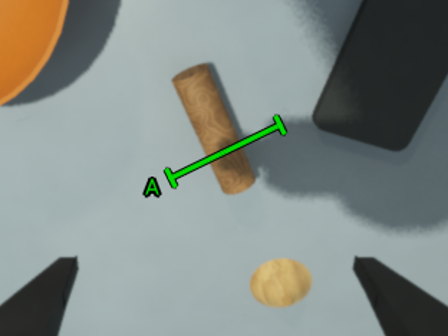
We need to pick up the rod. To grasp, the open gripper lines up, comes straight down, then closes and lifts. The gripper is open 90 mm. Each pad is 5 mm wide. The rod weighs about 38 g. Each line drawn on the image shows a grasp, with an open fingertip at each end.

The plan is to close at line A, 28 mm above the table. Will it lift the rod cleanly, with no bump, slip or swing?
No
